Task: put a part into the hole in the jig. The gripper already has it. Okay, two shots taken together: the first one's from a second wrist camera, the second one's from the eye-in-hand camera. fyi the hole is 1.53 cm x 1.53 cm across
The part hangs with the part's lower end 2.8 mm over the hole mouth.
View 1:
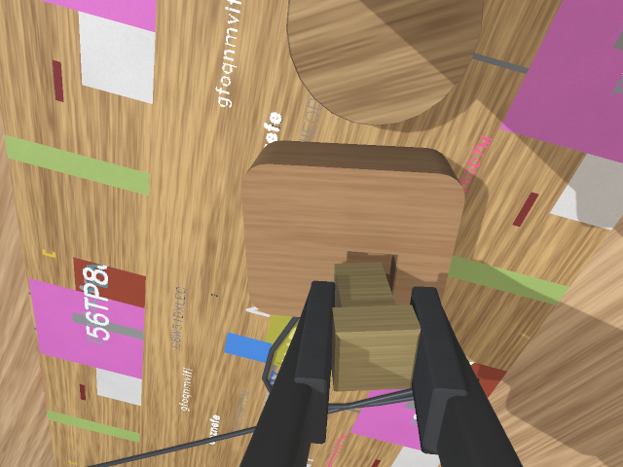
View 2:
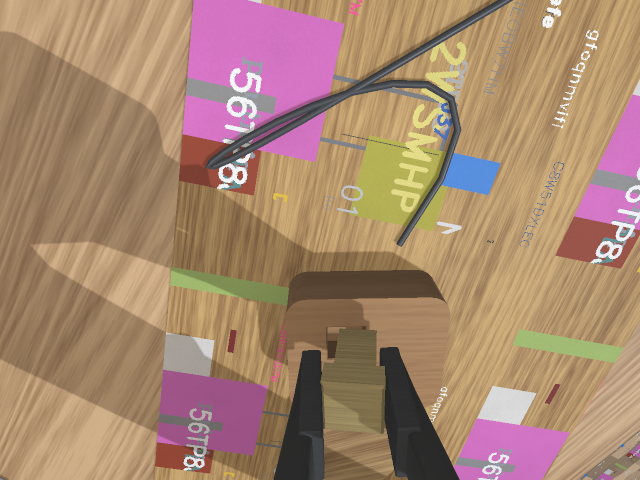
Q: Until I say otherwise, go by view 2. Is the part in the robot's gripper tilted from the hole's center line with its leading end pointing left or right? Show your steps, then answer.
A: Leading end at (358, 344)
30 mm back along its center line: (353, 401)
If it were straight, that would be at (367, 401)
The difference has a component of 13.7 px left
At about 3.05 px/mm, that's 13.7 / 3.05 = 4.5 mm
Its back end leans asin(4.5 / 30) = 9° that way, so its leading end points right
So: right

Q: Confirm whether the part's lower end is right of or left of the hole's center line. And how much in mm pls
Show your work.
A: Leading end at (358, 344), hole at (346, 343)
Gap along the axis ≈ 2.8 mm
Pushed straight in, it lands at (357, 340)
Its miss has a component of 11.2 px right
Scale that way ≈ 2.49 px/mm
Offset = 11.2 / 2.49 = 4.5 mm
So: 4.5 mm right

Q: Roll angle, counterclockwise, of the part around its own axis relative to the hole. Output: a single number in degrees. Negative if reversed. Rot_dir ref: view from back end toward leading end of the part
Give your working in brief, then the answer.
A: Across its leading end, its midline runs from (339, 343) to (376, 345)
Matched to the hole, that would run from (339, 343) to (376, 346)
So it's rolled about 2° counterclockwise
So: +2

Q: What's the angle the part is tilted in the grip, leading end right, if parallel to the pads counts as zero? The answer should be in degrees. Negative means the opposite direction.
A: +8

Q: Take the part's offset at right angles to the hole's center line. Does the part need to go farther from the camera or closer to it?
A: Farther from the camera, by 0.8 mm.

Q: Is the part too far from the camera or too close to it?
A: Too close to the camera, by 0.8 mm.
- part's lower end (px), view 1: (356, 281)
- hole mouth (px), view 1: (370, 274)
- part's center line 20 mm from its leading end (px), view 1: (367, 325)
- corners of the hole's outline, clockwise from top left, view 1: (348, 252), (397, 255), (391, 295), (345, 291)
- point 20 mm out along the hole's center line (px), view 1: (372, 315)
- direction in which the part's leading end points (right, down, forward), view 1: [-0.04, -0.49, 0.87]
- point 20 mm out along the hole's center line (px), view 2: (350, 378)
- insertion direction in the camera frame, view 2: [-0.02, -0.39, 0.92]
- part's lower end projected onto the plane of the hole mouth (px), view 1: (356, 276)
